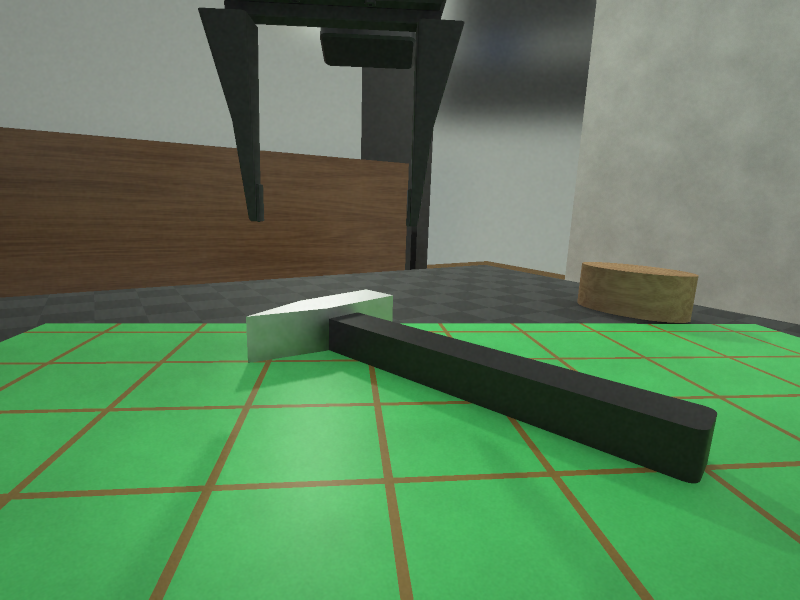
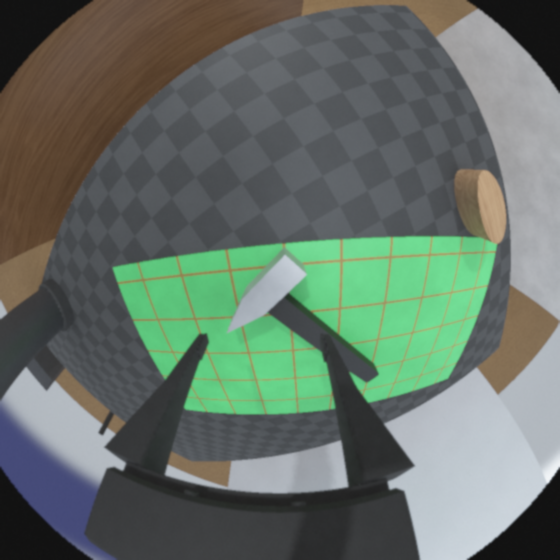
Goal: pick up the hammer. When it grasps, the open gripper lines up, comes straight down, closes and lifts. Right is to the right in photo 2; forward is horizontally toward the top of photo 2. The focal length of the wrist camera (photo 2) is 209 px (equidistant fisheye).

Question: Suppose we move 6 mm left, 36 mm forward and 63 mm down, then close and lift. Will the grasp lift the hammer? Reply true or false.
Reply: false

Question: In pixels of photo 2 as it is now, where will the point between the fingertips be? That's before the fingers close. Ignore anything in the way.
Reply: (259, 256)

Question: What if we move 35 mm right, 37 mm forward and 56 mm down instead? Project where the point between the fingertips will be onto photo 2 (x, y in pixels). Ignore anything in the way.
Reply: (309, 258)

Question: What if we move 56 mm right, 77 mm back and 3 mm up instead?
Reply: (329, 402)

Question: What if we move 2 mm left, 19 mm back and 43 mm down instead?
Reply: (265, 324)

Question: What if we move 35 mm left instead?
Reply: (212, 337)

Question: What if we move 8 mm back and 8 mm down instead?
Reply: (264, 339)

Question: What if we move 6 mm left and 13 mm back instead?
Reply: (255, 353)
